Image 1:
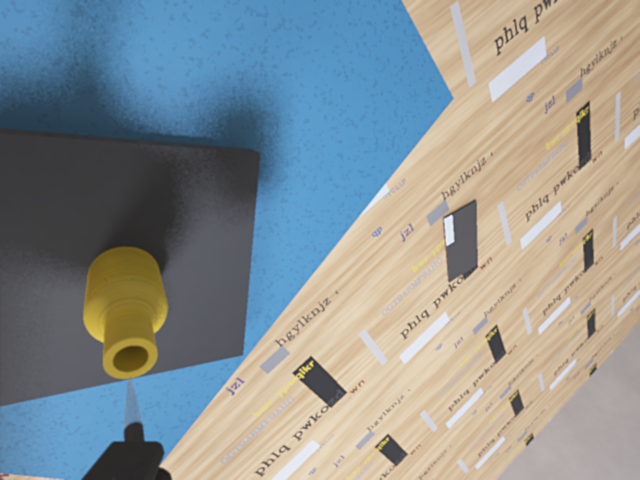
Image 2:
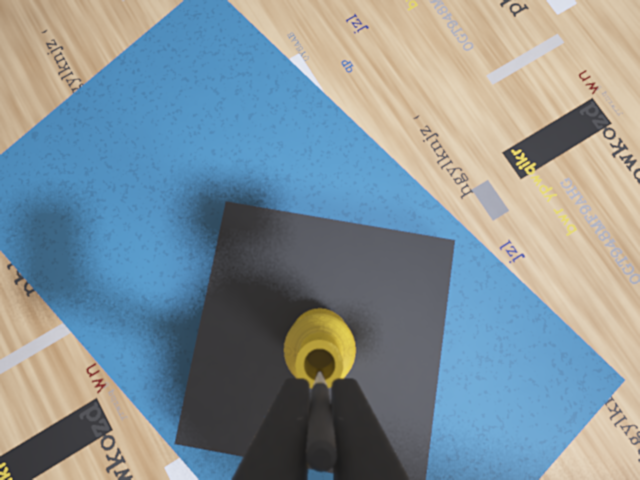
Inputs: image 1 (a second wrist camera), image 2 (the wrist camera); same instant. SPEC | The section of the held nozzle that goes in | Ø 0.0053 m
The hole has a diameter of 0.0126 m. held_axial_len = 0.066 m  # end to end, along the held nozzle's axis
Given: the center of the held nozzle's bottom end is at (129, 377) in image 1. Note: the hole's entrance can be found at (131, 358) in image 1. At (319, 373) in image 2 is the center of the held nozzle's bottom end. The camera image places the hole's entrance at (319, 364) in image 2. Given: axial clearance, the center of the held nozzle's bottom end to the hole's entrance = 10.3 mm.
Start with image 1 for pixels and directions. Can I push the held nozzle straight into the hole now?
Yes. It's lined up and straight, so guide it straight in.
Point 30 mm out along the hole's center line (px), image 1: (135, 417)
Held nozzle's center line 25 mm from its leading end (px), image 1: (133, 432)
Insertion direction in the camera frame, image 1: [-0.47, -0.37, 0.80]
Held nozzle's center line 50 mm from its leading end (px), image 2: (320, 425)
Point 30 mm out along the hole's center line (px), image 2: (319, 385)
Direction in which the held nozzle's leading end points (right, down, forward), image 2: [-0.01, 0.14, 0.99]
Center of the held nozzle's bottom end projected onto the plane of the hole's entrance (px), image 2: (319, 367)
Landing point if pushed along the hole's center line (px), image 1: (128, 359)
